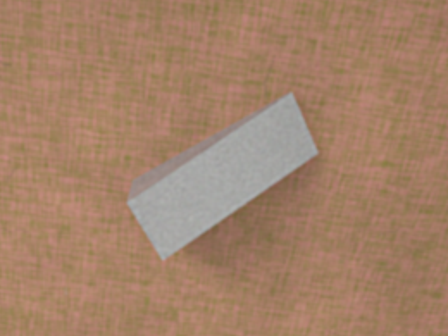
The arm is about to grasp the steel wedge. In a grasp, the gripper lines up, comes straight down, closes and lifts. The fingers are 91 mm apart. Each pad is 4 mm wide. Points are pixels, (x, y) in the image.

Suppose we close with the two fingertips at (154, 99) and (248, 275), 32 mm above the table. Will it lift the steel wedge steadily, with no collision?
No.
